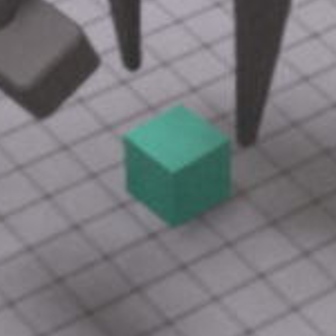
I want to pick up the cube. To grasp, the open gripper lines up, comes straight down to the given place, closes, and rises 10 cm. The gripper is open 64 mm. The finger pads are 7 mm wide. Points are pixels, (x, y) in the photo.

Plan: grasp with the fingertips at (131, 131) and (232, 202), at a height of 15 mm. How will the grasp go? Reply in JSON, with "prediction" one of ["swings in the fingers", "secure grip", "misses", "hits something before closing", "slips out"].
{"prediction": "secure grip"}
